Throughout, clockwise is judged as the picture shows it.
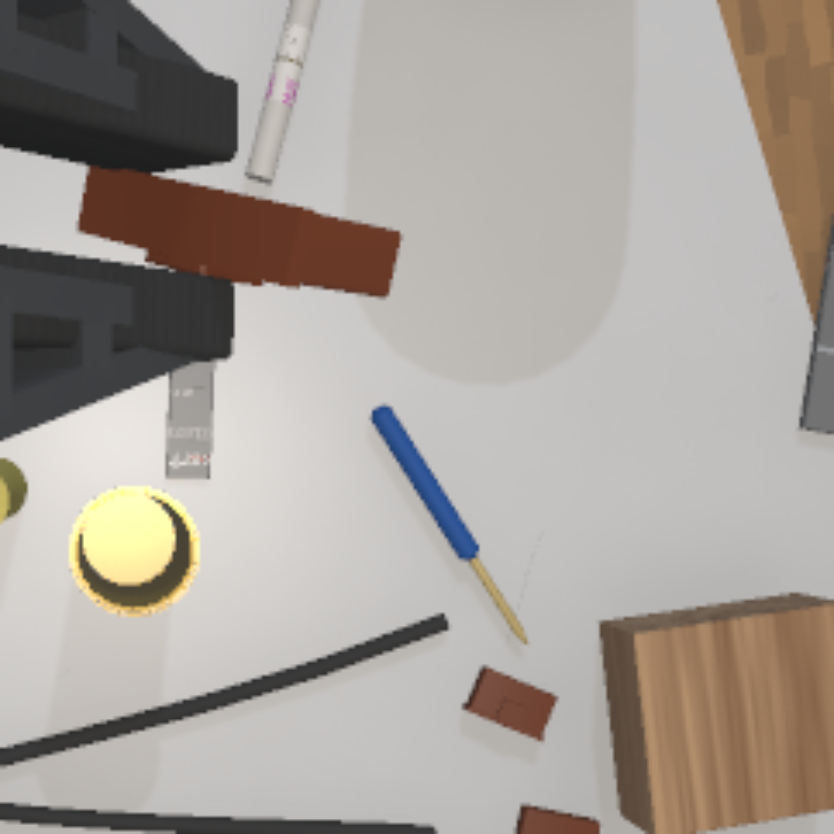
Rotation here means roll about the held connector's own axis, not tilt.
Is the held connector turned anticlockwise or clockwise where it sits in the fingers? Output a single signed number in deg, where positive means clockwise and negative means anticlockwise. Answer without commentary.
14
